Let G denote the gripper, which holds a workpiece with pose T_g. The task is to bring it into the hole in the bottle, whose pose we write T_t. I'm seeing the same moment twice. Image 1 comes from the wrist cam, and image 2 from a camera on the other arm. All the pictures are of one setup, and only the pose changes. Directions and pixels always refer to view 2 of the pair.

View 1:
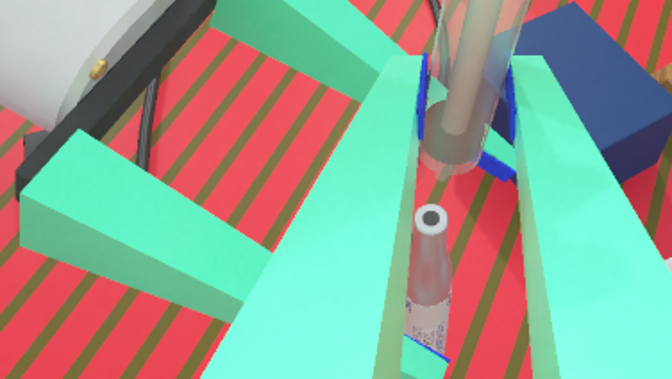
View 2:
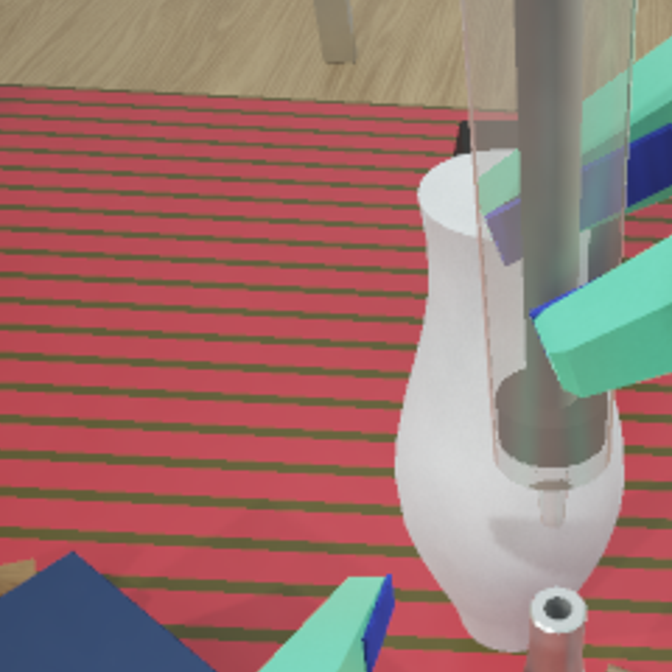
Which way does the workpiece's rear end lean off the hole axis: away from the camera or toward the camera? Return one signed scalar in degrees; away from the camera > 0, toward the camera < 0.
5

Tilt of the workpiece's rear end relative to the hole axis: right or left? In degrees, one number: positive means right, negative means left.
-2

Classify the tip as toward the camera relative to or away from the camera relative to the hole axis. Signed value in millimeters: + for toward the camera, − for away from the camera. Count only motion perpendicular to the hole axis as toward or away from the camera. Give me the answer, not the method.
-2

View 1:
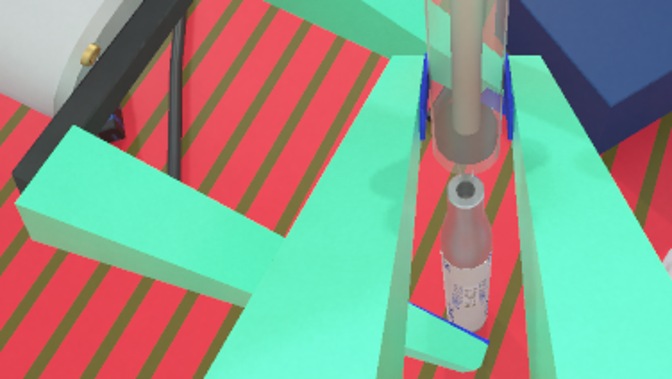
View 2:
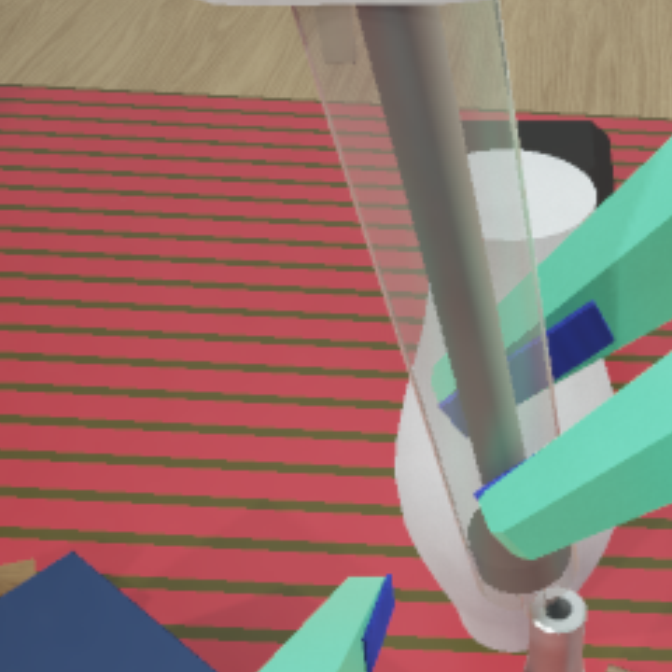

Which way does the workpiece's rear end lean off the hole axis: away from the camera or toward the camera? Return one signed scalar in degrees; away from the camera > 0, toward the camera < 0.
-3

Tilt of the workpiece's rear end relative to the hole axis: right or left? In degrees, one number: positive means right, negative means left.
-8

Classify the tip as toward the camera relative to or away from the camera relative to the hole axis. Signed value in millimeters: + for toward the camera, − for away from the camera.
1

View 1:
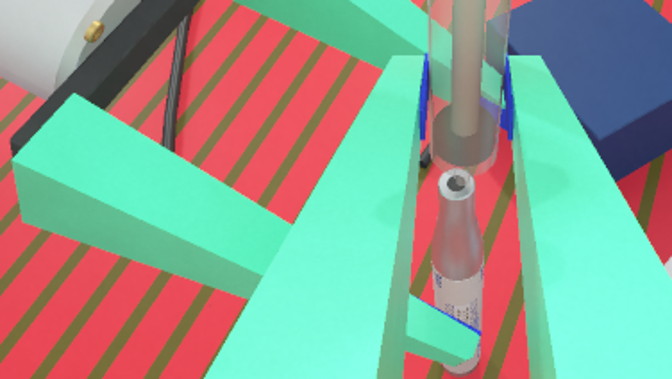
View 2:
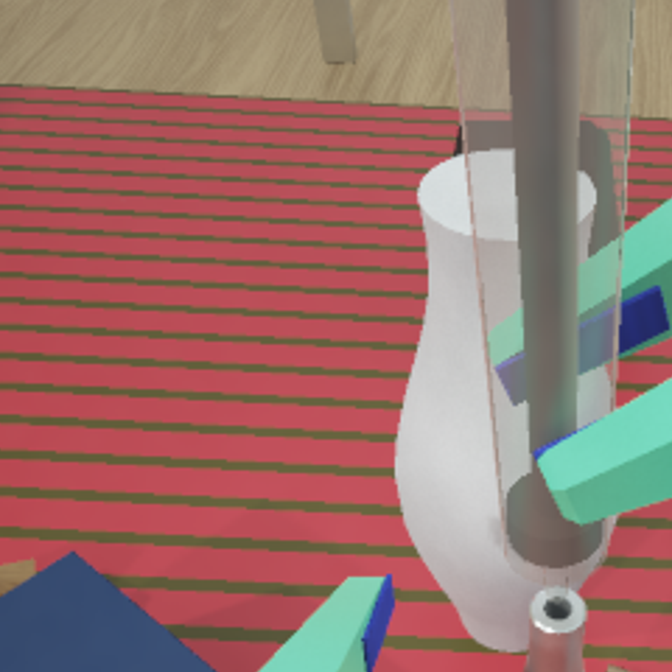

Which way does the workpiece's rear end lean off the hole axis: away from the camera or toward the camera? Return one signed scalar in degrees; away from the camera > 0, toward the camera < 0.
0

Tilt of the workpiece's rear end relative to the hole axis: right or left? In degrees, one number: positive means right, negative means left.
-3

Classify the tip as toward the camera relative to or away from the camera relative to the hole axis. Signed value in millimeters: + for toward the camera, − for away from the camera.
-2

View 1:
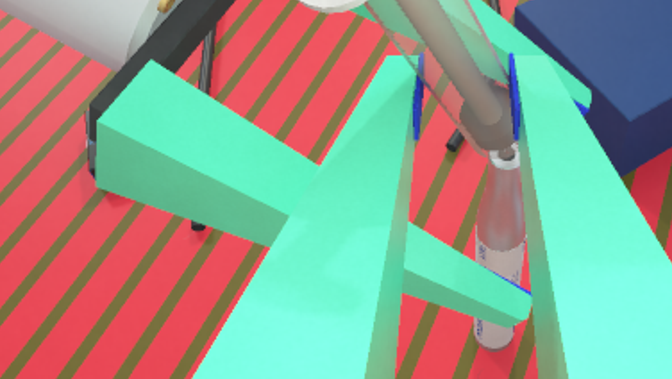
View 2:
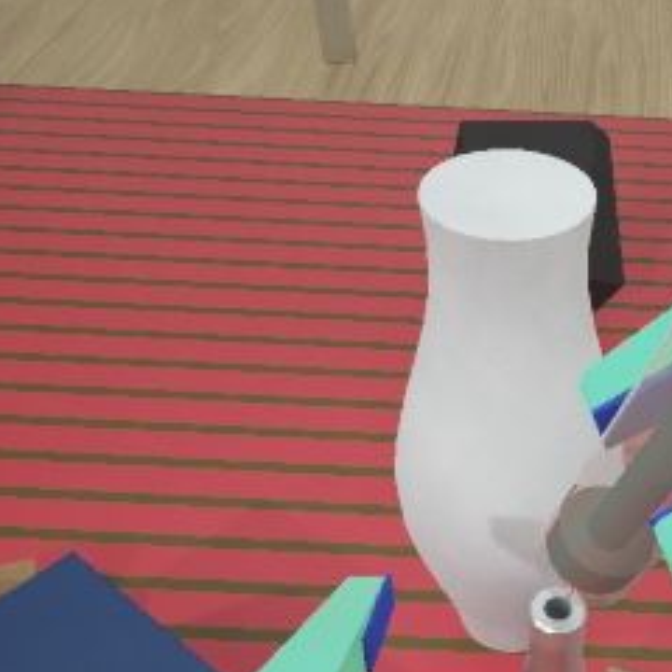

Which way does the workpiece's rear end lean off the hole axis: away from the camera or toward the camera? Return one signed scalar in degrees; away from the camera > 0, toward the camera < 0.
-12

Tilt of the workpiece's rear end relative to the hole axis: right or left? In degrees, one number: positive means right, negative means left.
17

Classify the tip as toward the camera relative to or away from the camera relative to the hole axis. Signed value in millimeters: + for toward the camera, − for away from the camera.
-1

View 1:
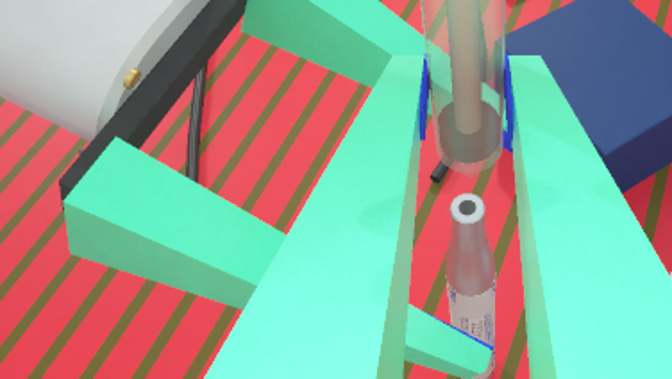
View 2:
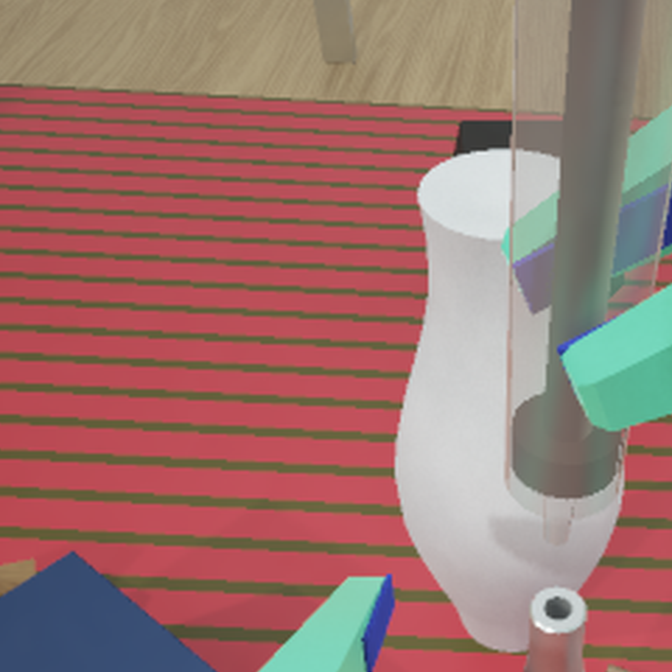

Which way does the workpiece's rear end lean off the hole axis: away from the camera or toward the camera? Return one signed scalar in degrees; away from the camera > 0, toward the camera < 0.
1

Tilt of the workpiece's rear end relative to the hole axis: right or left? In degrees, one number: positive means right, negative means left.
2

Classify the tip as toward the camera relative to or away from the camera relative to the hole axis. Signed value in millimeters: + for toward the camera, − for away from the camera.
-1
